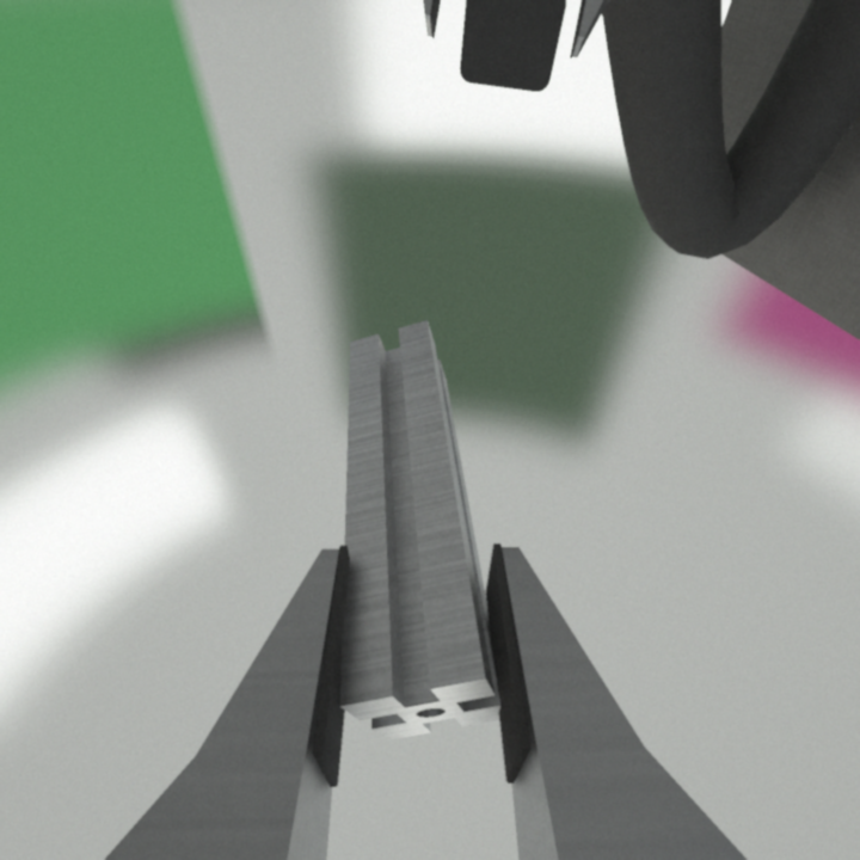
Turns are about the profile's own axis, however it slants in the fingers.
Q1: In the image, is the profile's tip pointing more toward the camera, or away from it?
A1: away
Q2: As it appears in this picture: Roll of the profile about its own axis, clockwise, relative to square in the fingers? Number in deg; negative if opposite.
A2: -15.4
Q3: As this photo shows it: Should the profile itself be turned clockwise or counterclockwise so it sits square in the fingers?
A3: clockwise
